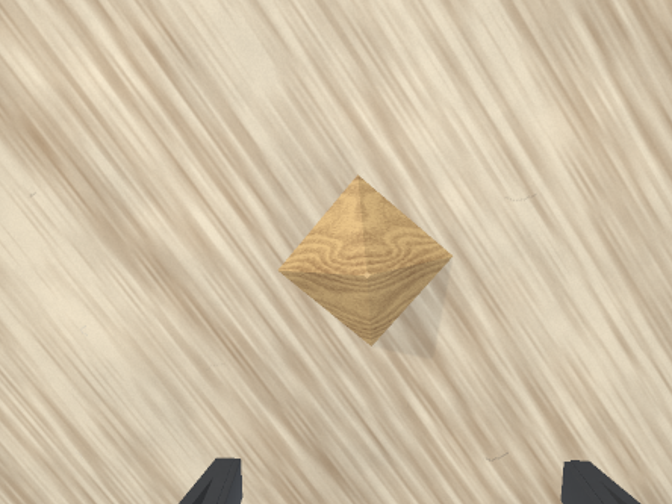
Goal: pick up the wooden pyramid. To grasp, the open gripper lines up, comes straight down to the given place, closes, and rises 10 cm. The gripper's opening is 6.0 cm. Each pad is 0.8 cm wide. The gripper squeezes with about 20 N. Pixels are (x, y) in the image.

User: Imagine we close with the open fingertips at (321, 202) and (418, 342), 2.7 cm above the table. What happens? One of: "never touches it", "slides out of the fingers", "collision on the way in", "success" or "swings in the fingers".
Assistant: never touches it
